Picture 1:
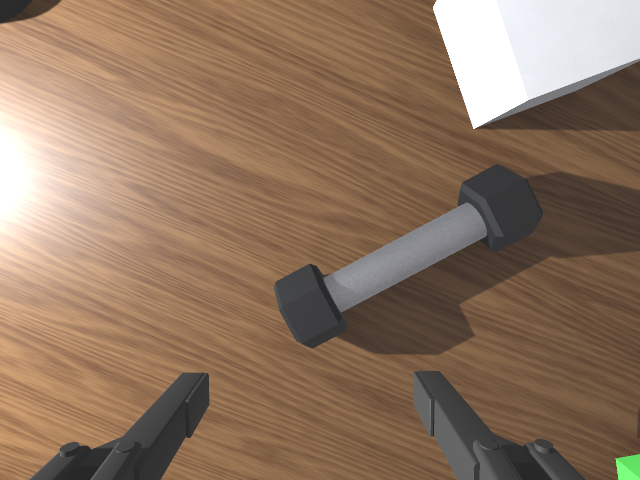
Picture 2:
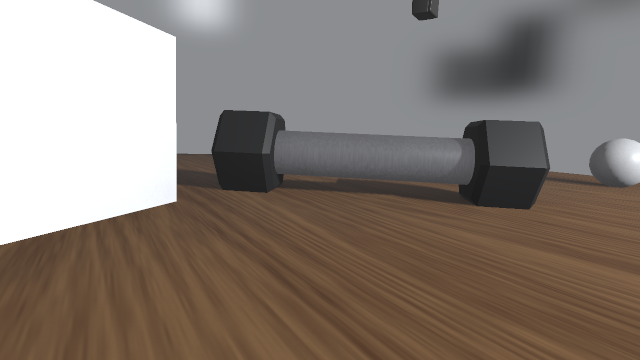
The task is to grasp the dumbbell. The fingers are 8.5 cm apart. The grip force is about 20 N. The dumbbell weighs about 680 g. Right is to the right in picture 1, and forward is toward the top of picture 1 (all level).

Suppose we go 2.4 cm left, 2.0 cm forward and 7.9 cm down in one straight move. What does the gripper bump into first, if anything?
The dumbbell
